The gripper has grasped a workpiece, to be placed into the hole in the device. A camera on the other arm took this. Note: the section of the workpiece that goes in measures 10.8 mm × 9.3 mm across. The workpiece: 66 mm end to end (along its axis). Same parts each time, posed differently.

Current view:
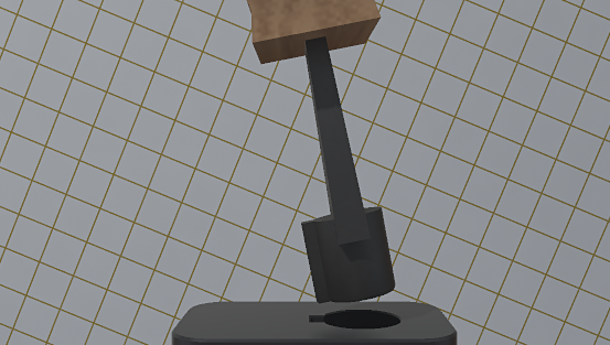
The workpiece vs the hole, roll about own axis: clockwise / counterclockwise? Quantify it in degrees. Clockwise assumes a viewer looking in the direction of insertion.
1° counterclockwise

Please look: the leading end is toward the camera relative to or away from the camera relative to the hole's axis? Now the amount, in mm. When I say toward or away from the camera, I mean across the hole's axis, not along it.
0.1 mm away

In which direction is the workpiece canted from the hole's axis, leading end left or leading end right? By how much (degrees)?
11° right
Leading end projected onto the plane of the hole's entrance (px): (361, 318)

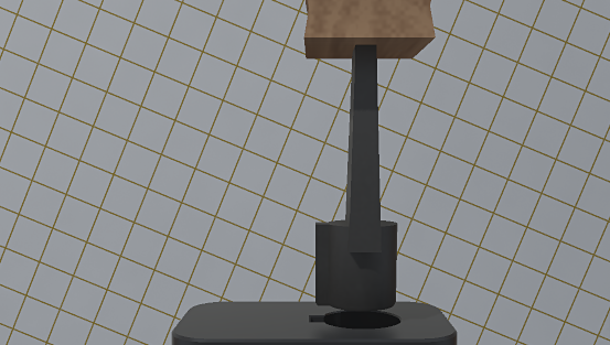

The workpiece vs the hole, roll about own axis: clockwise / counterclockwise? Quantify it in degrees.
0°

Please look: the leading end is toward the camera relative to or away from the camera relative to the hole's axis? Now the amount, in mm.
0.0 mm

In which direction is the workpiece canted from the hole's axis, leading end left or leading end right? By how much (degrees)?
0°
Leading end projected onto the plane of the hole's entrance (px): (360, 318)

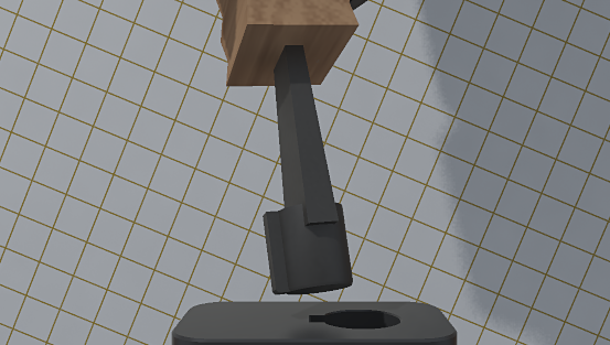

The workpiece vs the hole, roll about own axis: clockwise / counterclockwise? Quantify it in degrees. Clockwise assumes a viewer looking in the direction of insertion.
16° counterclockwise

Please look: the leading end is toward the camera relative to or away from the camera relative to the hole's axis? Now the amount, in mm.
0.2 mm toward

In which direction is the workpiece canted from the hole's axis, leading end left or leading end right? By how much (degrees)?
8° right
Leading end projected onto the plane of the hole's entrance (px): (319, 318)

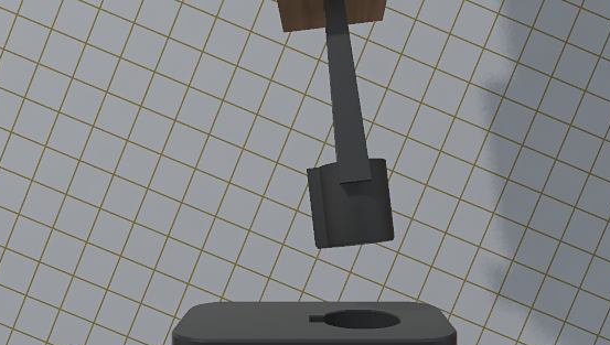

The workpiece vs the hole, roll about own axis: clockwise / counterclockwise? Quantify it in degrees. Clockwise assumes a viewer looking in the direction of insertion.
1° clockwise

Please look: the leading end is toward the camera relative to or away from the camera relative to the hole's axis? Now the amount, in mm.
2.3 mm away

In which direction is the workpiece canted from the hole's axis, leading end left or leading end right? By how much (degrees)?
7° right
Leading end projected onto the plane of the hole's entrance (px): (360, 314)

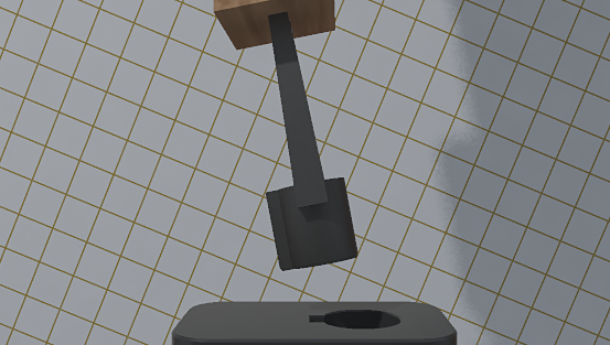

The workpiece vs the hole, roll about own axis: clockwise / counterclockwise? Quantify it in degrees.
2° clockwise

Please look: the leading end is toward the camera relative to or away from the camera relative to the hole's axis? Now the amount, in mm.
2.3 mm away

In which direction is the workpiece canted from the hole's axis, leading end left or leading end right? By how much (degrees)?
11° right
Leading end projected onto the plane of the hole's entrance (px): (325, 314)

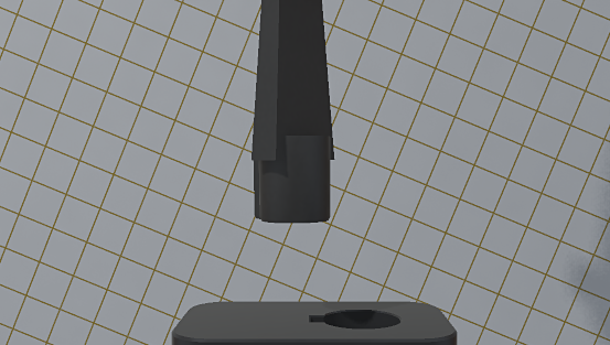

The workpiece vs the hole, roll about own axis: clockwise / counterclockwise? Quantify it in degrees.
38° clockwise

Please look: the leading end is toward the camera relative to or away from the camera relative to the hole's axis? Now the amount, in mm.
0.1 mm away

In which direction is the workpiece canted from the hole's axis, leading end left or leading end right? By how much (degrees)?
0°
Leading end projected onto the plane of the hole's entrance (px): (295, 318)

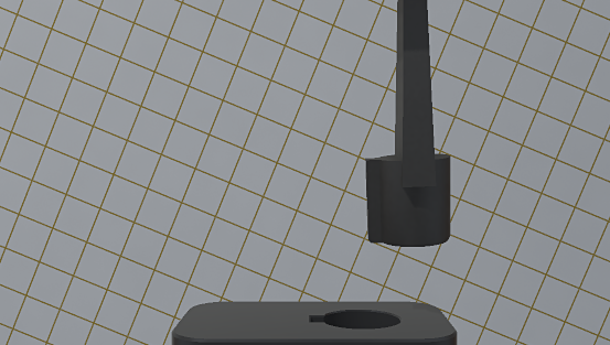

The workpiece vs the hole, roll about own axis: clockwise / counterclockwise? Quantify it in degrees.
2° clockwise

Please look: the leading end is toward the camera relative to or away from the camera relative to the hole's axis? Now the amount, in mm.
1.0 mm away

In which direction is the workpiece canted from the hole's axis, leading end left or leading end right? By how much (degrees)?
2° right
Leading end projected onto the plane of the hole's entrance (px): (412, 318)

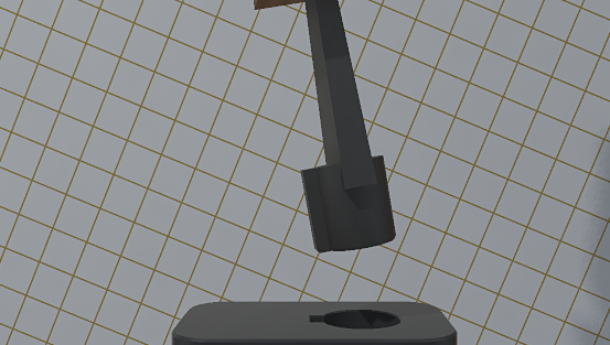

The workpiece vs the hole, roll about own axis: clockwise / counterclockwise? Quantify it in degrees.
8° counterclockwise

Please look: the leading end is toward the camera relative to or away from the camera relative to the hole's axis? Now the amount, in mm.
0.1 mm toward

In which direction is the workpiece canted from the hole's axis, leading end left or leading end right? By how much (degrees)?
10° right
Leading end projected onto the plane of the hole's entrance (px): (360, 318)
